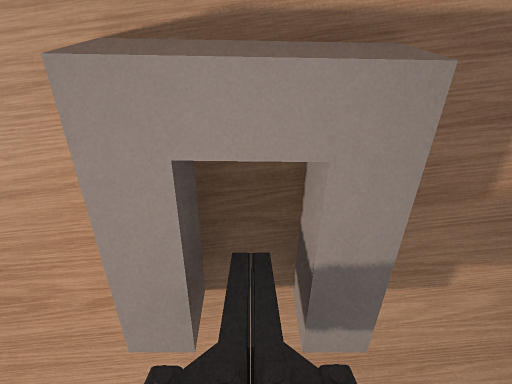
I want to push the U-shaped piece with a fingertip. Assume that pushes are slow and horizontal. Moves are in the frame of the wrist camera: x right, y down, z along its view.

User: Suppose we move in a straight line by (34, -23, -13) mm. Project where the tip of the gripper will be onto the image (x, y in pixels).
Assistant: (348, 219)

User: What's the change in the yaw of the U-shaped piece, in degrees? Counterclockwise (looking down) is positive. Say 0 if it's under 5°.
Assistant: 20
